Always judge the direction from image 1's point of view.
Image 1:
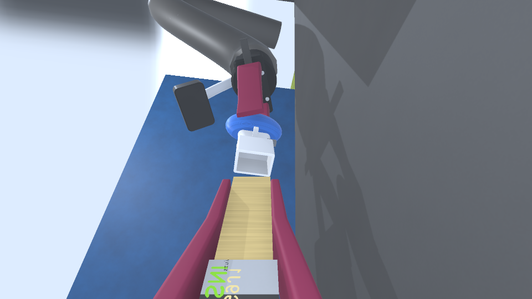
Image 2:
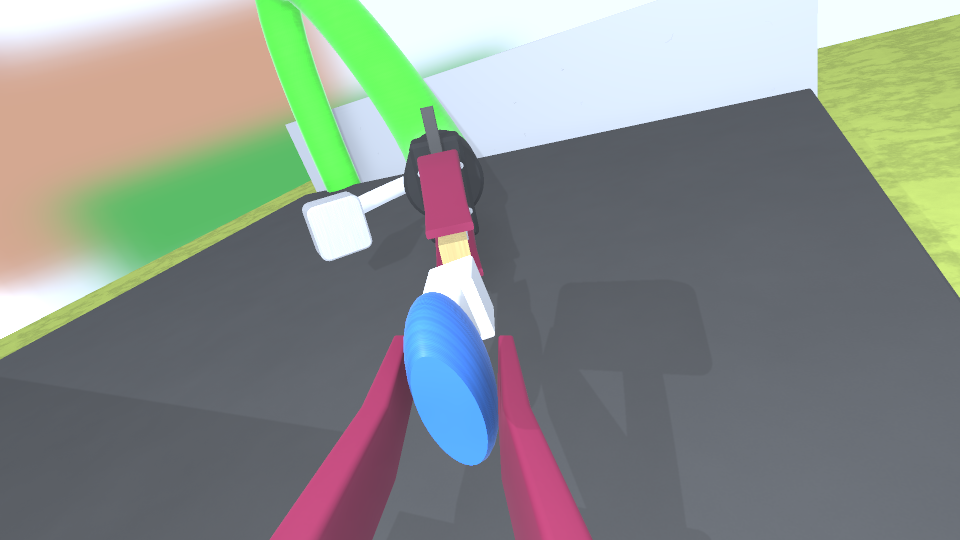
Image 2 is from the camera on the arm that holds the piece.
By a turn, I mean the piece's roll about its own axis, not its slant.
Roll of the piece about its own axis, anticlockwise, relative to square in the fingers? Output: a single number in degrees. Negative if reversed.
-20.9
